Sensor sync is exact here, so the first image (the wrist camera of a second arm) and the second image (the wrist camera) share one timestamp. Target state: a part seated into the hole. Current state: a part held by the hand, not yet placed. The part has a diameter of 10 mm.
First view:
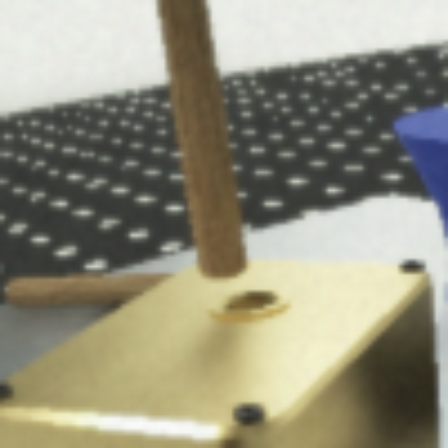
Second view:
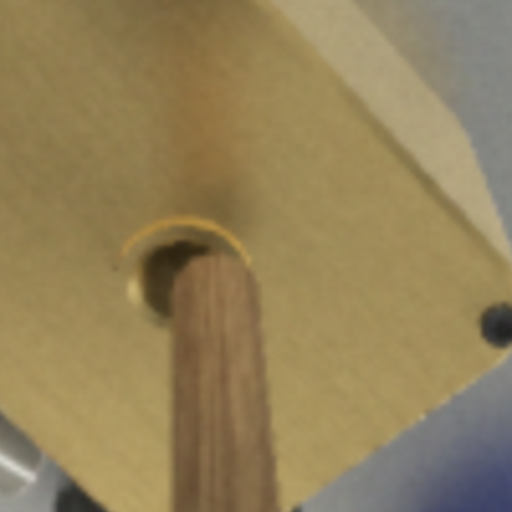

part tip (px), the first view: [225, 274]
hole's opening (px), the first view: [248, 301]
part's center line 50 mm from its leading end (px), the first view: [186, 30]
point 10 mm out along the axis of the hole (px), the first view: [243, 253]
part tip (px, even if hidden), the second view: [215, 287]
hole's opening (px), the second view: [183, 285]
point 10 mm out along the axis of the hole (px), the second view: [184, 331]
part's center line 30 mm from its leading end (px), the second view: [222, 434]
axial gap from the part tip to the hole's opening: 6 mm
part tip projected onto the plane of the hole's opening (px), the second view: [214, 263]
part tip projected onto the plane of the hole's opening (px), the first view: [228, 300]

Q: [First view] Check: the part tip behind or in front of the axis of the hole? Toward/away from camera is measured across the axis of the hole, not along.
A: behind

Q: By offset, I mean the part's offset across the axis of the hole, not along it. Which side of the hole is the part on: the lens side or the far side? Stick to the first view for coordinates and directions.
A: the far side

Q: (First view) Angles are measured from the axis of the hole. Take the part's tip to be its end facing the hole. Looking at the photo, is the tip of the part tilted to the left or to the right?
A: To the right.

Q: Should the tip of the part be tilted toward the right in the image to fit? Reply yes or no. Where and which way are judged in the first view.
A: no

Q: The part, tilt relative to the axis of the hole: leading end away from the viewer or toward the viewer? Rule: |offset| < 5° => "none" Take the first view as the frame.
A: none

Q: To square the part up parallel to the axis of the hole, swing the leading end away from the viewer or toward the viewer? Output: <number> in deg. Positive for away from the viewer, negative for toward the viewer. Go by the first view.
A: -1
